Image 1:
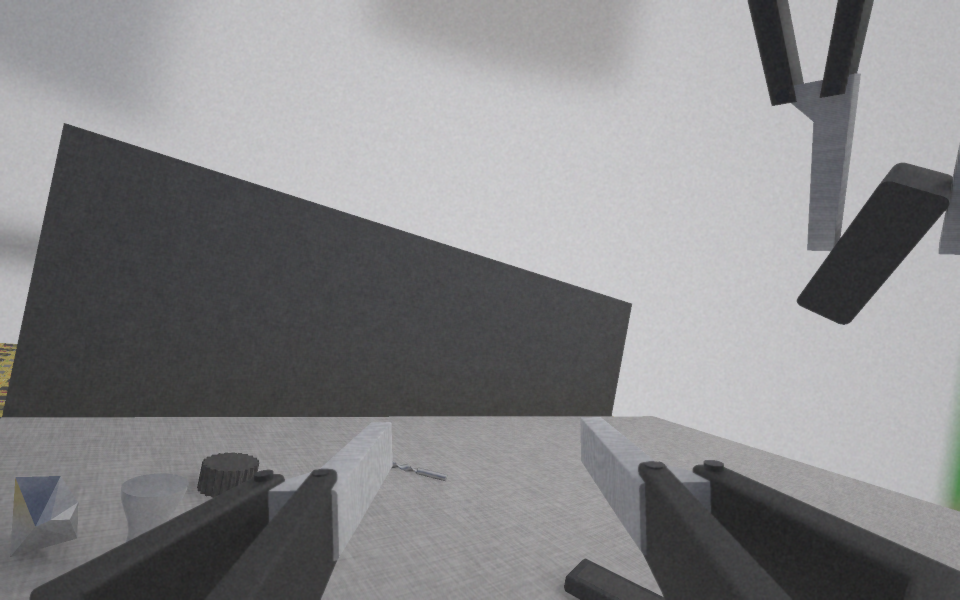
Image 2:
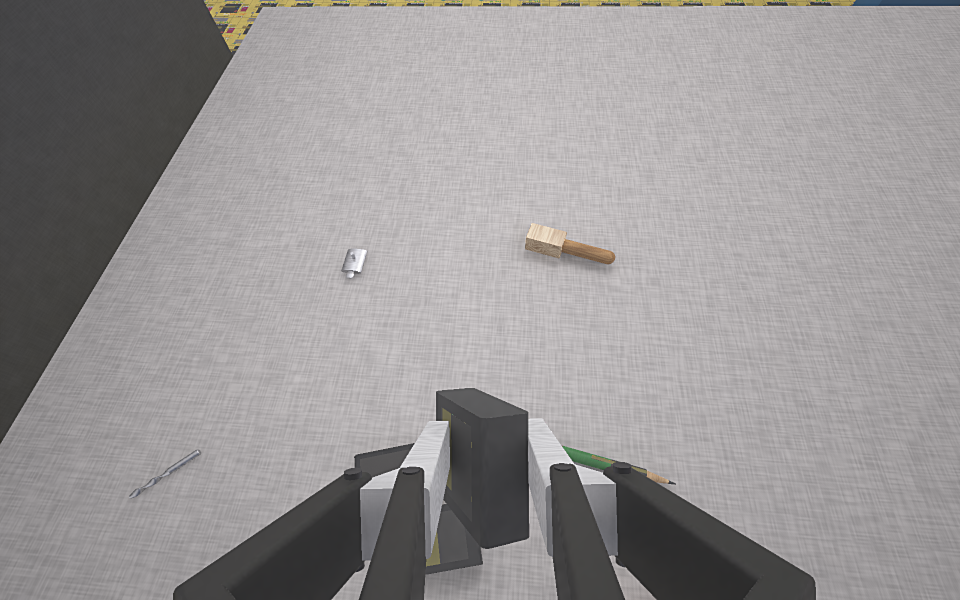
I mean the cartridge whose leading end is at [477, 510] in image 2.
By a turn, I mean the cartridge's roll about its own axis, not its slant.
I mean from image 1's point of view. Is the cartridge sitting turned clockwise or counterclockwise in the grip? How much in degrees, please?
24° clockwise
